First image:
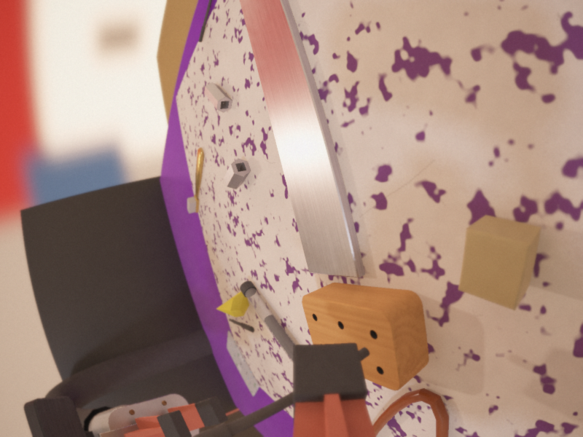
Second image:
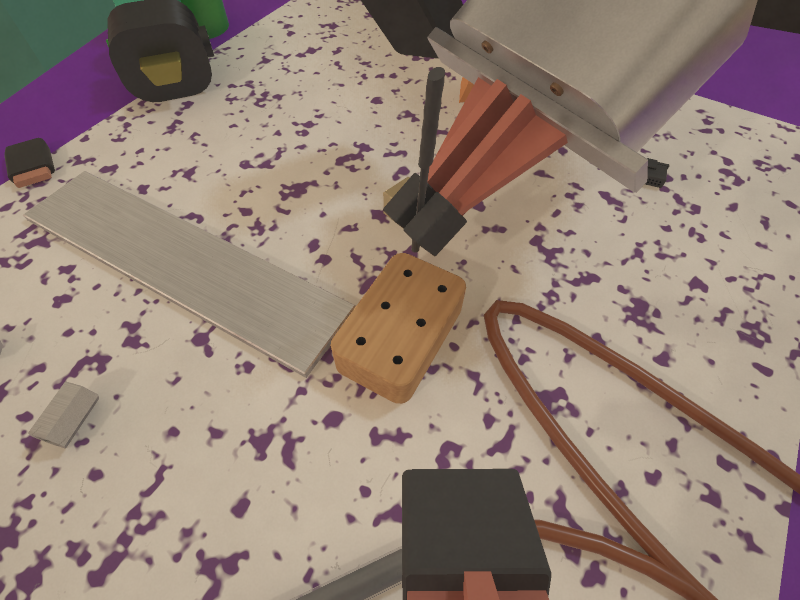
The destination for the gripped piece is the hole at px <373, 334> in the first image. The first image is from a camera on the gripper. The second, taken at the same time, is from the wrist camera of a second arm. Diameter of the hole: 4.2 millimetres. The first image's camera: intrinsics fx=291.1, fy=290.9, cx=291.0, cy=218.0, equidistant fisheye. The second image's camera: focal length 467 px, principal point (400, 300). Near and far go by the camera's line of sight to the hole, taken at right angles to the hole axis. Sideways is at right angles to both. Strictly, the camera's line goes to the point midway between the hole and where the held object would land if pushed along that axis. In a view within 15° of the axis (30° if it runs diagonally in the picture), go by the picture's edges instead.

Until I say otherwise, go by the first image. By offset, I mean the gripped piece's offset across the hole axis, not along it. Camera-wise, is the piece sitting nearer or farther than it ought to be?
nearer

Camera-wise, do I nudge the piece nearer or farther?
farther

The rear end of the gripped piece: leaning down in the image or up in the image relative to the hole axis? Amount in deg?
down, 1 degree

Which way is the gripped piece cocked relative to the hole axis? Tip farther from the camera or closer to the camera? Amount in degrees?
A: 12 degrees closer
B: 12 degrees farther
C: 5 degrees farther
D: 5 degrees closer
D

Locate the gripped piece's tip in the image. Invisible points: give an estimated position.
(366, 351)

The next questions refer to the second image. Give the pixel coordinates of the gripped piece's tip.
(415, 249)

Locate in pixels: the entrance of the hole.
(407, 273)

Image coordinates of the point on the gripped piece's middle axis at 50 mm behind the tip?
(425, 166)

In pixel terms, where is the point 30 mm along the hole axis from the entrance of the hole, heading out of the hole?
(409, 228)

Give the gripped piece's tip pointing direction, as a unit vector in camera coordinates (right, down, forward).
[-0.04, 0.48, 0.87]

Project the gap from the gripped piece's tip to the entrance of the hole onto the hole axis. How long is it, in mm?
10.3 mm

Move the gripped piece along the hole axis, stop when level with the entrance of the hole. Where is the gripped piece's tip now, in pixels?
(414, 263)

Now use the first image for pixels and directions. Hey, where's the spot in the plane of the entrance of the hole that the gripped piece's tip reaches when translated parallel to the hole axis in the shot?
(385, 337)
